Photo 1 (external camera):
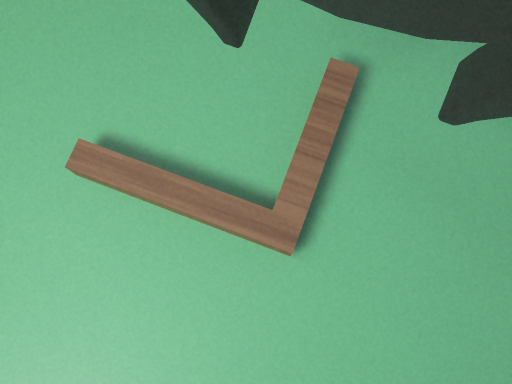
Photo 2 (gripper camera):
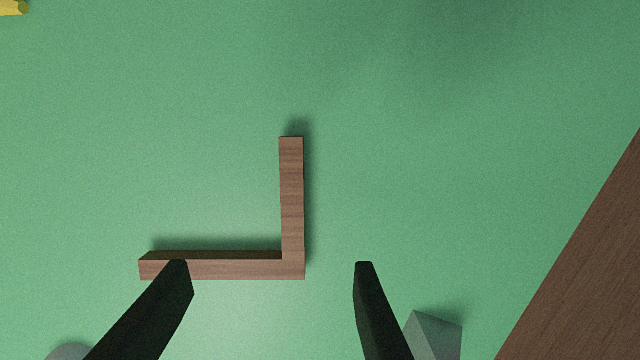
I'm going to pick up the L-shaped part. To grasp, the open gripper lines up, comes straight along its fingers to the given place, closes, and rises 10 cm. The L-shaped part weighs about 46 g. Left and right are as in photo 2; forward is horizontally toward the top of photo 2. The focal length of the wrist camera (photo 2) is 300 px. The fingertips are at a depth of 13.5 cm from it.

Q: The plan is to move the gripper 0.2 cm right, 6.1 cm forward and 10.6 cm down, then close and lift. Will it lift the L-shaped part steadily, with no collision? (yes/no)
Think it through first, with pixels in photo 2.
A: Open fingertips: [245, 130] and [342, 131]
Their height above the table: 1.5 cm
Way in: clear.
The fingers overlap it by 0.6 cm from their tips.
Width at the pads: 1.7 cm
Once gripped, the pads press on it head-on.
Weight: about 46 g
Center of mass: [252, 237]
The pads can hold that.
Answer: yes

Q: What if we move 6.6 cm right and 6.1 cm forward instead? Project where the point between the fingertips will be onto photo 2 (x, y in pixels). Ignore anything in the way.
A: [428, 143]

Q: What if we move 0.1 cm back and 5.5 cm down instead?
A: [285, 234]

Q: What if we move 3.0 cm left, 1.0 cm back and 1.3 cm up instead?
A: [195, 318]

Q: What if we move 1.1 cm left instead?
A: [248, 279]

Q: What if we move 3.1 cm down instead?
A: [280, 249]

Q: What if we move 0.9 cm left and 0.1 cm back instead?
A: [251, 280]

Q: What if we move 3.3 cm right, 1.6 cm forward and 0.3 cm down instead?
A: [345, 242]
